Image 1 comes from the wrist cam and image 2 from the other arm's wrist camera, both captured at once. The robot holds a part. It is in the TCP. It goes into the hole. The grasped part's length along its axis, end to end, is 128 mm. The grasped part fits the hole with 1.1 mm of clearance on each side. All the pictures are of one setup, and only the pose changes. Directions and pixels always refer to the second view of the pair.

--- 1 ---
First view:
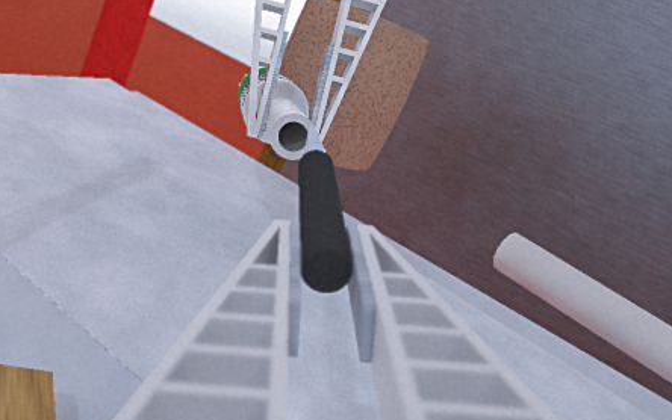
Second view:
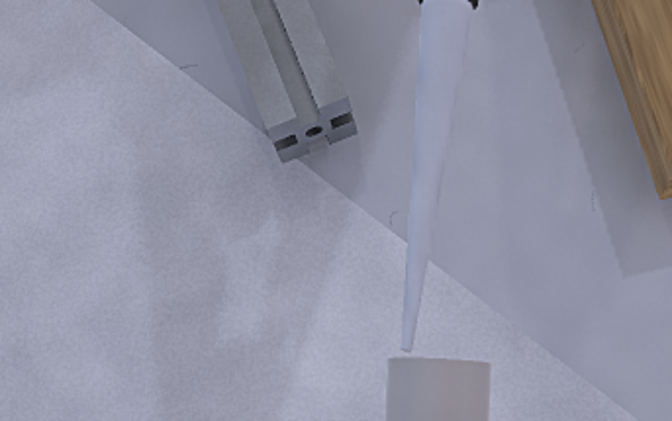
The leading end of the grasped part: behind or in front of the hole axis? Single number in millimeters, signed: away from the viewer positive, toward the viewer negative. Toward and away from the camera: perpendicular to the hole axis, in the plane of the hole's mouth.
-4.7

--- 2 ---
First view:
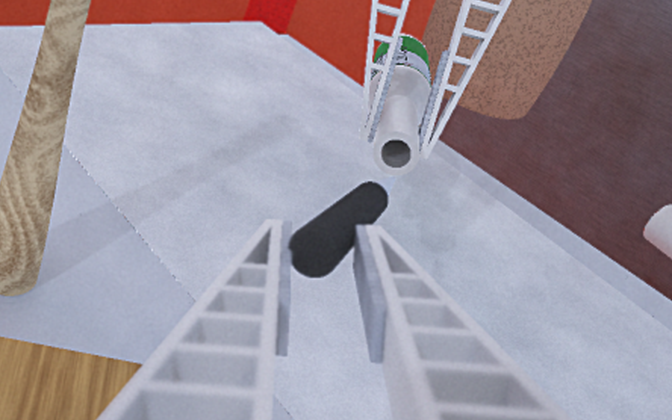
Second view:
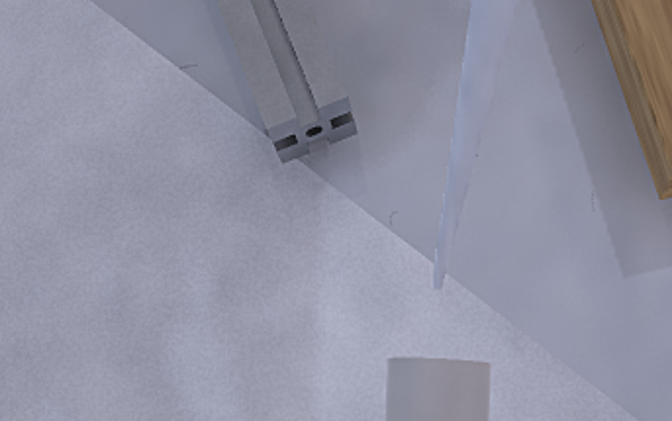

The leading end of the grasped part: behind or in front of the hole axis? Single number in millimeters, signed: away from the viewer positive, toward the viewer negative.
4.8

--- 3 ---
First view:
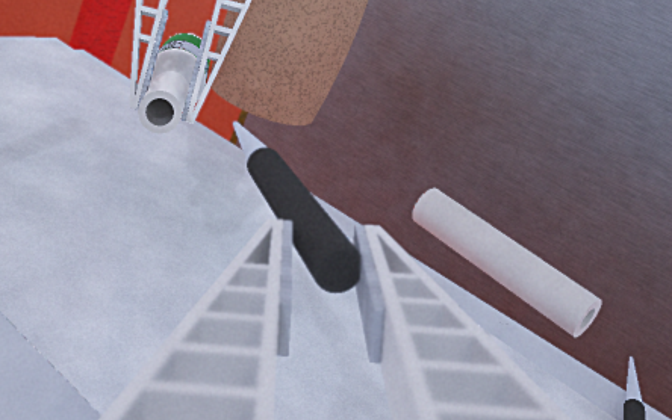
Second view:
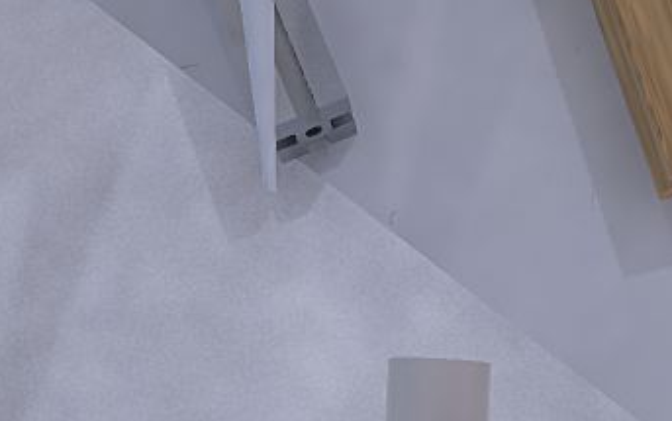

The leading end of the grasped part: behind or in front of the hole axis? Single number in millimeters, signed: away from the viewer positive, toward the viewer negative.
-6.1
